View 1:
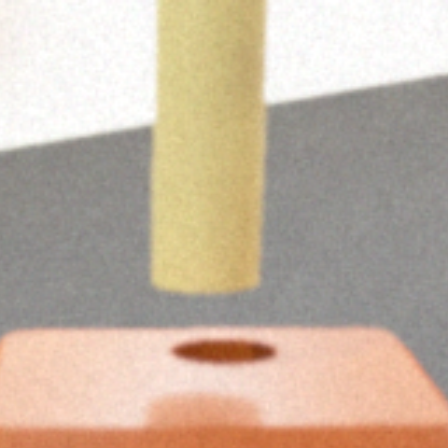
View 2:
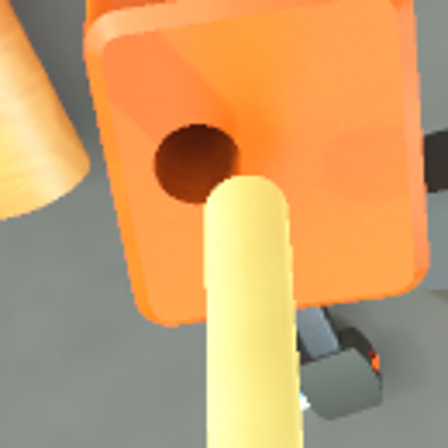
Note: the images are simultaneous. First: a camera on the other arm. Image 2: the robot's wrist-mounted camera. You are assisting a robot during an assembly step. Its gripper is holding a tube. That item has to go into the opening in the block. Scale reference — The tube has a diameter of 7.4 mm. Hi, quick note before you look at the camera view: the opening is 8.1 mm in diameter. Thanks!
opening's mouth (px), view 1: (224, 351)
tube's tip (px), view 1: (205, 281)
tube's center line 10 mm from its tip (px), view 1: (209, 130)
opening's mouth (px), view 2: (197, 164)
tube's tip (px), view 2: (246, 212)
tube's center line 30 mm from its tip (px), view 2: (254, 425)
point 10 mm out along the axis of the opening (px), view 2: (198, 226)
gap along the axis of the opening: 5.9 mm
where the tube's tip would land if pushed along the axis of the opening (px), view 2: (245, 176)
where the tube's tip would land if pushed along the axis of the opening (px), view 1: (203, 365)
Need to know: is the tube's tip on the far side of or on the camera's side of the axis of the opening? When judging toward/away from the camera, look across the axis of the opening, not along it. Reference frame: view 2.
far side
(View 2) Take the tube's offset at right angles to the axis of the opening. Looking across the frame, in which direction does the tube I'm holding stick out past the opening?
To the right.
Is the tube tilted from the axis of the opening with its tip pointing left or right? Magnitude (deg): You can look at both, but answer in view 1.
0.0 deg
